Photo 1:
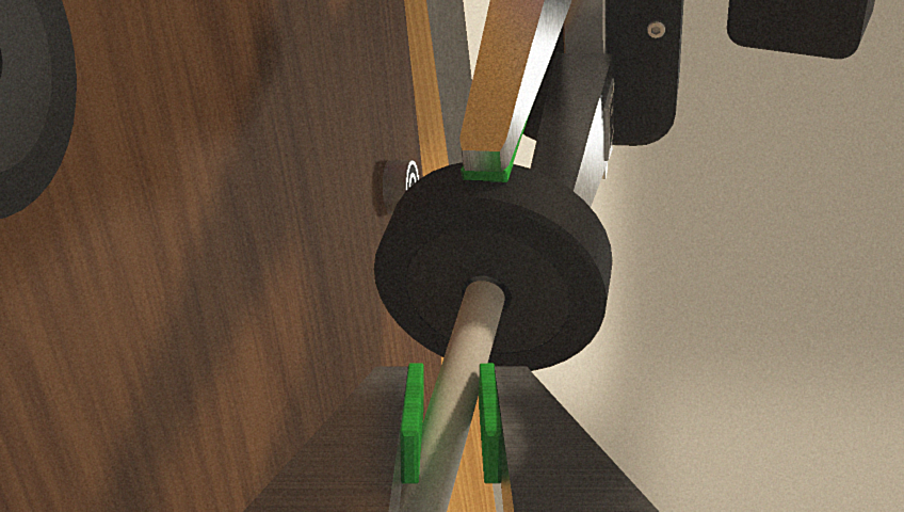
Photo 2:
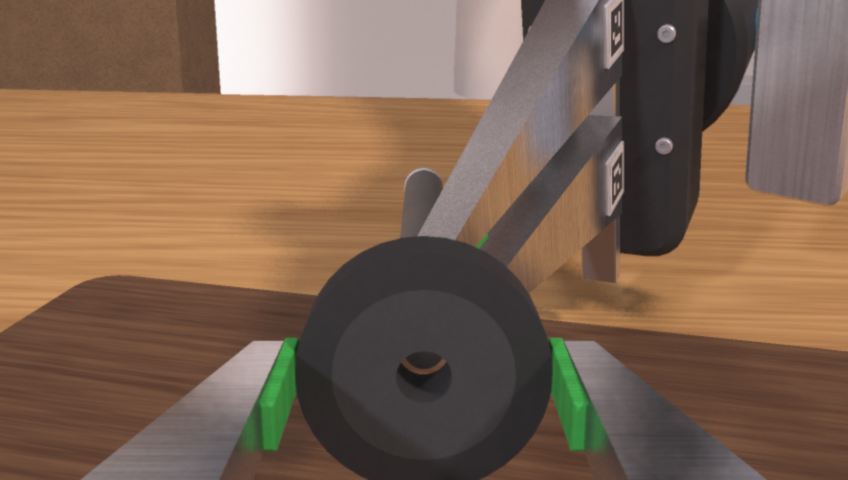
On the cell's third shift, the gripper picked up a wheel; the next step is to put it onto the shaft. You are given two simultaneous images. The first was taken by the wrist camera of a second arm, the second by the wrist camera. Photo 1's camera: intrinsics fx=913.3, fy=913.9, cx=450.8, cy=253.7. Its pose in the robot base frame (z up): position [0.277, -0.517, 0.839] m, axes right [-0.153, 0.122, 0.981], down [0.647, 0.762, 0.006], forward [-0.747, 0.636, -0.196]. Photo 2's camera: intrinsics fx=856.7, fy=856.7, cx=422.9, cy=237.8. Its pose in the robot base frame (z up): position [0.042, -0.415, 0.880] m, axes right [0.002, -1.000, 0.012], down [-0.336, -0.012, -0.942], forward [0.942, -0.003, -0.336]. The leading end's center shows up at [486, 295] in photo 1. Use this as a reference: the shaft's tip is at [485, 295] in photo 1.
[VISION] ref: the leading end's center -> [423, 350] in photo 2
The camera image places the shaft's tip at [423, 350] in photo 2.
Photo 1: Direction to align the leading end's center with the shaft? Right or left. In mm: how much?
Left, 0.2 mm
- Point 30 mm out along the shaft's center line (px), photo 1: [517, 188]
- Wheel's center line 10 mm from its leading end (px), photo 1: [497, 255]
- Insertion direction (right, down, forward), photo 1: [-0.23, 0.64, -0.73]
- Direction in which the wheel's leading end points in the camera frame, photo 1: [-0.23, 0.65, -0.73]
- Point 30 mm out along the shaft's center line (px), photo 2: [423, 440]
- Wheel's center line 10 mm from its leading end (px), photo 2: [423, 375]
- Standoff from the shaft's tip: 0.2 mm
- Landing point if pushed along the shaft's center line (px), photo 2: [423, 349]
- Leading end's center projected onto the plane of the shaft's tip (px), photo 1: [486, 296]
